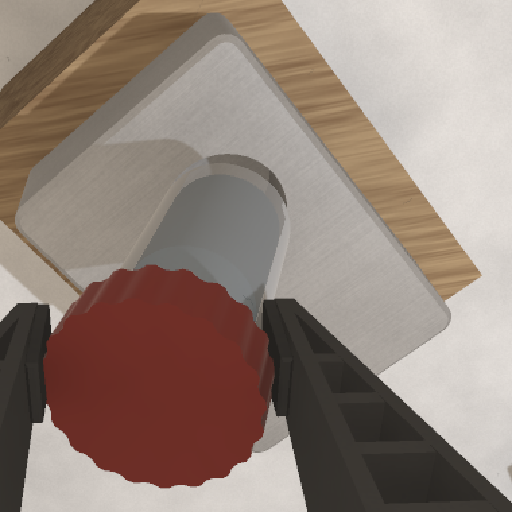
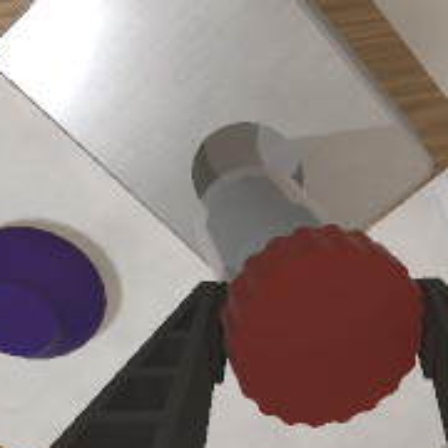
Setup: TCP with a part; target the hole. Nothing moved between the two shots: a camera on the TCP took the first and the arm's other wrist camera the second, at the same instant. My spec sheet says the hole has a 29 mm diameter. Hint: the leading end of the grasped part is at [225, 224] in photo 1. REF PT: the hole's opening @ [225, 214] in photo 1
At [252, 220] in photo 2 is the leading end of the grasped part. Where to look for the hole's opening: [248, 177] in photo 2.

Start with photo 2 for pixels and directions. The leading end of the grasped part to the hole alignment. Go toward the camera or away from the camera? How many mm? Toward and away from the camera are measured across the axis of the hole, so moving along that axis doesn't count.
toward, 4.2 mm
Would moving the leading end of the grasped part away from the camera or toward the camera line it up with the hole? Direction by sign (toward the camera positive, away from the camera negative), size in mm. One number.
4.2
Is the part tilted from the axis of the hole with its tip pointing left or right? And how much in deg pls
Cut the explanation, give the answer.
left, 15°
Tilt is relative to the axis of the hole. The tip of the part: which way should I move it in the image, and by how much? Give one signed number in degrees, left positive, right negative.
-15°
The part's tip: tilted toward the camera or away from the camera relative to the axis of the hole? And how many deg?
away, 6°
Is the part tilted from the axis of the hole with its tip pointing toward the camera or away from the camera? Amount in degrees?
away, 6°
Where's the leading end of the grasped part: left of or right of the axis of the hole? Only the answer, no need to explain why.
right
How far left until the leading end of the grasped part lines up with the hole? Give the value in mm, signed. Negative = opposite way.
2.9
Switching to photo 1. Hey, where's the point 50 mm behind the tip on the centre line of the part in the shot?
[168, 355]
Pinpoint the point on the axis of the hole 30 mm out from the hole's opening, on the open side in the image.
[240, 270]
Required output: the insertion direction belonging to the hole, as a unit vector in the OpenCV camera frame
[-0.06, -0.49, 0.87]
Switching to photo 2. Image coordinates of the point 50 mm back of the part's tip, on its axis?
[312, 310]
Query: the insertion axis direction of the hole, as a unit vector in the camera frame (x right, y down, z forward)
[-0.06, -0.49, 0.87]
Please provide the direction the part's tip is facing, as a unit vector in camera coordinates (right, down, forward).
[-0.33, -0.42, 0.84]
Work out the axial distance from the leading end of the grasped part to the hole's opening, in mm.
17.4 mm
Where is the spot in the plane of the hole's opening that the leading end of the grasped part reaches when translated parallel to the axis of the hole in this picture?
[256, 194]
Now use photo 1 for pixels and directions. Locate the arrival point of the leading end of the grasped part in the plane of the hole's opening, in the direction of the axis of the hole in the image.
[217, 195]
